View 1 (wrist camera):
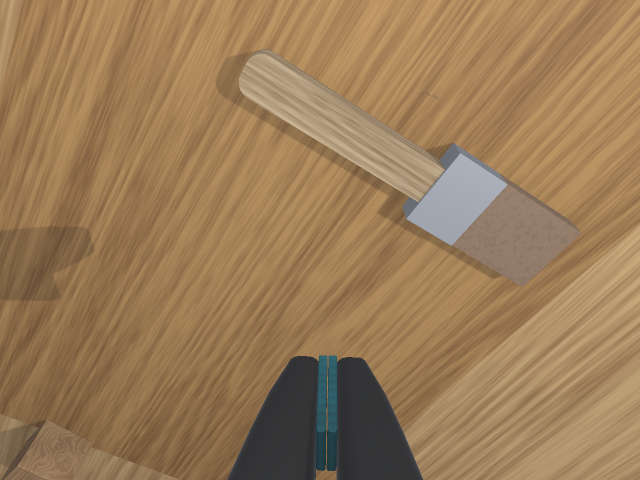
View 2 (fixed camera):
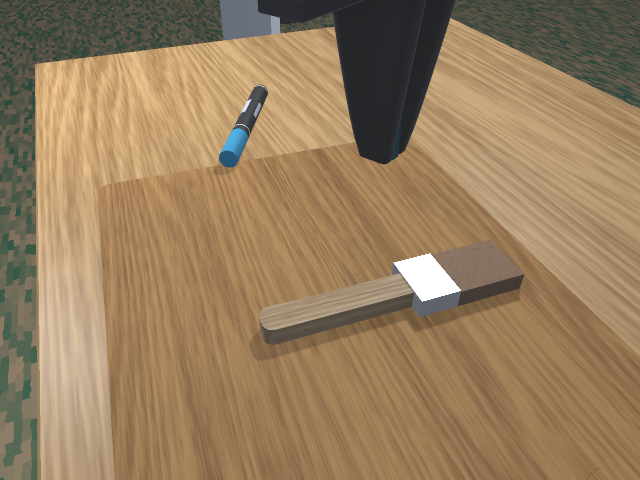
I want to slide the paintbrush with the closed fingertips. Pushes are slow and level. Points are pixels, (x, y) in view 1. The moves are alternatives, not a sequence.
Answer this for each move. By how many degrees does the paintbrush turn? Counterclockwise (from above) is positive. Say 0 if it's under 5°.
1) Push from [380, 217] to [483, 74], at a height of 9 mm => -39
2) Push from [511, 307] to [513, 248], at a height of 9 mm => 12
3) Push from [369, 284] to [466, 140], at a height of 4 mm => 31
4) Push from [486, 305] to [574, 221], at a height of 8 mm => 26
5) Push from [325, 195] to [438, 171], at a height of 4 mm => -10
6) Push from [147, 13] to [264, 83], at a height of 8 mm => 0
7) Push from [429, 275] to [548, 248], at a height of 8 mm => 17
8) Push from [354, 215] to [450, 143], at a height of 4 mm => -24
